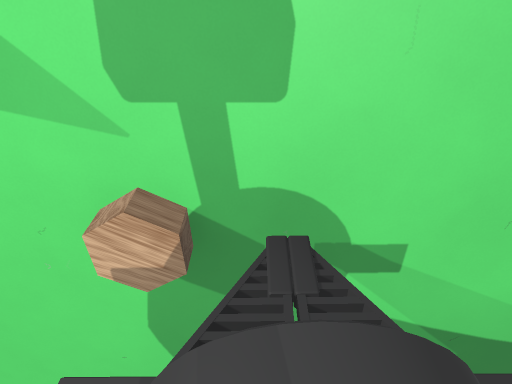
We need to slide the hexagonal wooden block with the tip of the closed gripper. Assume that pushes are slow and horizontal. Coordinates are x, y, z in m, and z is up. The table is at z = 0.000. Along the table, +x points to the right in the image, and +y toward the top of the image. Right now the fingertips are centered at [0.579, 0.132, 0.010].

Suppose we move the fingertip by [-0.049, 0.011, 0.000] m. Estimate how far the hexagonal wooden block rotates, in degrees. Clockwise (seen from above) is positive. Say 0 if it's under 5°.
-32

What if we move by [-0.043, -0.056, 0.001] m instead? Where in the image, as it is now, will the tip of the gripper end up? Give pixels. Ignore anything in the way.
[191, 331]

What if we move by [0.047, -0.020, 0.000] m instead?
[394, 279]

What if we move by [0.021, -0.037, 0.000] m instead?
[330, 304]
